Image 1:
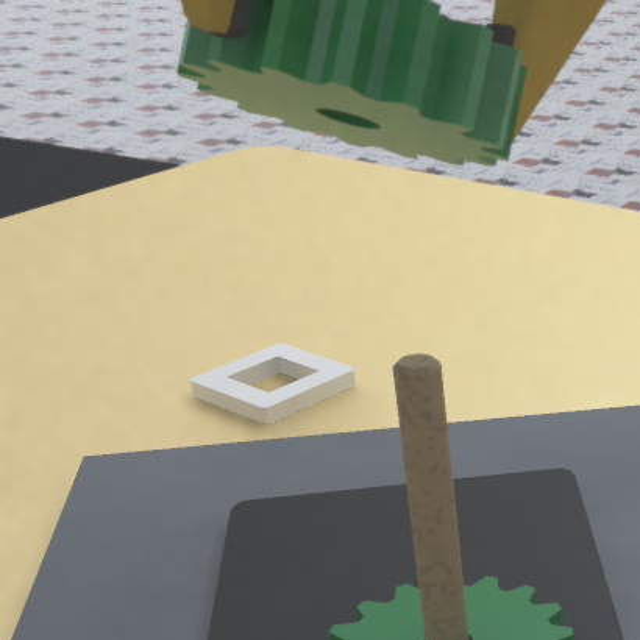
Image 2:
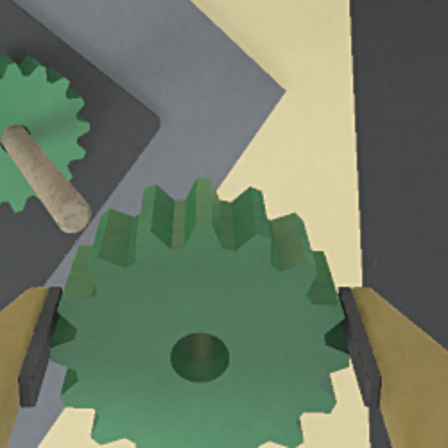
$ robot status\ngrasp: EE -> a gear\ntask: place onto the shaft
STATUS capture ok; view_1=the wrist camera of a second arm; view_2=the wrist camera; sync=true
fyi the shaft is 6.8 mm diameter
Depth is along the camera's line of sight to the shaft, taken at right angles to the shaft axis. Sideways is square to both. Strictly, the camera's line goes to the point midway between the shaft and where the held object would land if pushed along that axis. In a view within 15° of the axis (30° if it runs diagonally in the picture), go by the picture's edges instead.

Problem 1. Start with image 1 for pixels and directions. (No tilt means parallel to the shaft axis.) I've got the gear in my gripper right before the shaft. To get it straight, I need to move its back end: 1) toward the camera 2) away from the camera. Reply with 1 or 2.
1

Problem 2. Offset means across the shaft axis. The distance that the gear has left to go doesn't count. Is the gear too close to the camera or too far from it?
Too close

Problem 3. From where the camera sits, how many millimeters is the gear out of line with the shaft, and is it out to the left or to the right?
5.1 mm, to the left

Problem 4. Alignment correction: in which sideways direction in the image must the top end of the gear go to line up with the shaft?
Left

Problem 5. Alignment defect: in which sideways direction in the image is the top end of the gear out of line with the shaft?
Right

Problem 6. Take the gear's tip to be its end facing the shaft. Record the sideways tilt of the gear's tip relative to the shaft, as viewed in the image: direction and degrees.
Left, 18°
